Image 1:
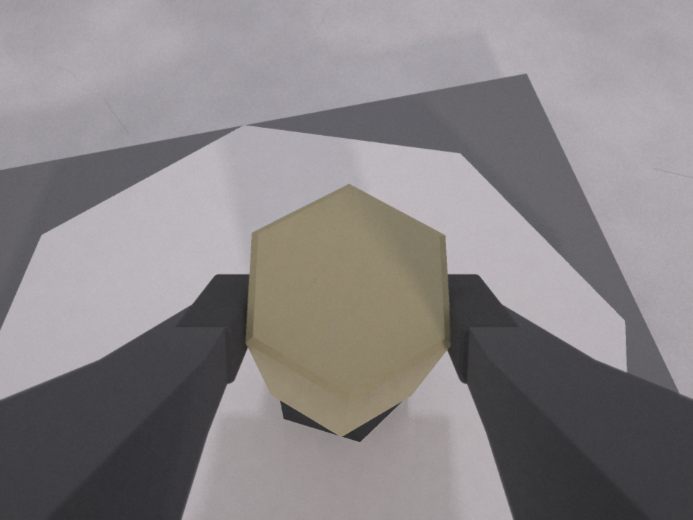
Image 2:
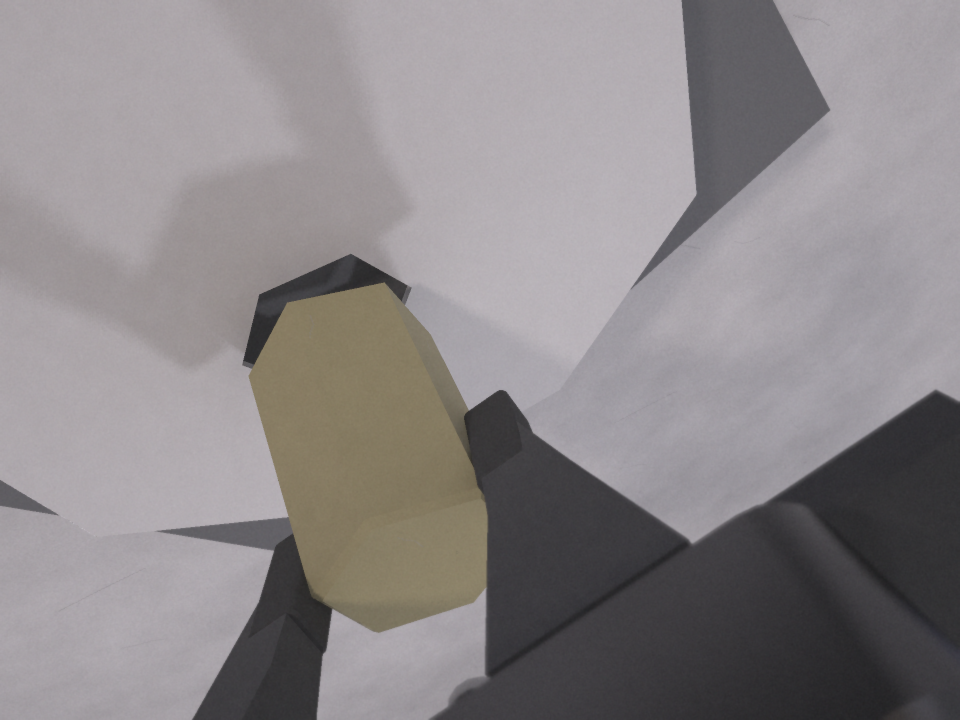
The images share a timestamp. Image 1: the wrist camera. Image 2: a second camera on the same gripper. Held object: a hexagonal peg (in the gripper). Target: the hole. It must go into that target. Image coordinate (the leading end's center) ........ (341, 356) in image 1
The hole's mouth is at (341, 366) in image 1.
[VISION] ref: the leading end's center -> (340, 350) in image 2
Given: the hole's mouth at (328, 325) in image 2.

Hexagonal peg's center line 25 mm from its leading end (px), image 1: (344, 329)
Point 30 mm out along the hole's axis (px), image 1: (340, 318)
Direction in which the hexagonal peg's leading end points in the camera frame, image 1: [-0.03, 0.35, 0.94]
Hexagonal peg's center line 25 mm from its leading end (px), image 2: (376, 442)
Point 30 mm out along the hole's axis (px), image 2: (384, 437)
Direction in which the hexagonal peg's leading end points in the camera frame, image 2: [-0.36, -0.66, 0.66]
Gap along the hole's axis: 7.2 mm
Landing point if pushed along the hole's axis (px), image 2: (328, 325)
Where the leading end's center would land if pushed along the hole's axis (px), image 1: (341, 366)
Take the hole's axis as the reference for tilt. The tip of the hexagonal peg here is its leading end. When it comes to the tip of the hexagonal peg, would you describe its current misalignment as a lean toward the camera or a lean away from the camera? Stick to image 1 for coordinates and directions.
Away
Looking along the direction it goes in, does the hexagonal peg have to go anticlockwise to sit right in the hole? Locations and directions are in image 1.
Yes
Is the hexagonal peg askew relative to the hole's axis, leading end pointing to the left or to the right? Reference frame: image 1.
Left
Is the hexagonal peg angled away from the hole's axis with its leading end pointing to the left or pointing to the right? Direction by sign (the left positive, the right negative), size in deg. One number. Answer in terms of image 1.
2
